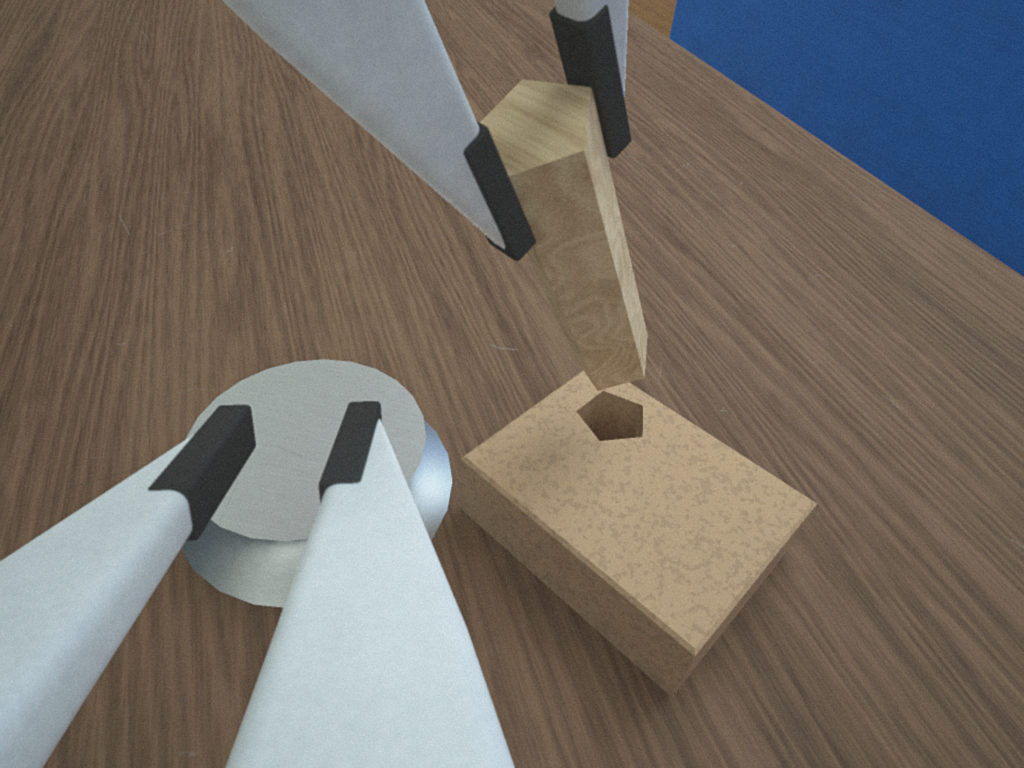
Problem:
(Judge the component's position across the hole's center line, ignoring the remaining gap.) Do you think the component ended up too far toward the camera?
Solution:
Yes
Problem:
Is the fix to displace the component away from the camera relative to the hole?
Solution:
Yes
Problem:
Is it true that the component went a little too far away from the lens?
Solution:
No
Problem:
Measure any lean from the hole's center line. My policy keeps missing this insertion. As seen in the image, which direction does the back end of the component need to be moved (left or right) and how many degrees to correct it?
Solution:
Right, 13 degrees
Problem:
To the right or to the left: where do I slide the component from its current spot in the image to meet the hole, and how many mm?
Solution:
To the right, 4.1 mm
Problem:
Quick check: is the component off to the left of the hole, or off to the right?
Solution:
It's off to the left.
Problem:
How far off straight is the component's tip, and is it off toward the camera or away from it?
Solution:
25°, away from the camera
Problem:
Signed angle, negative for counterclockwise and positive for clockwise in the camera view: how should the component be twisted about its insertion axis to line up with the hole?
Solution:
-2°
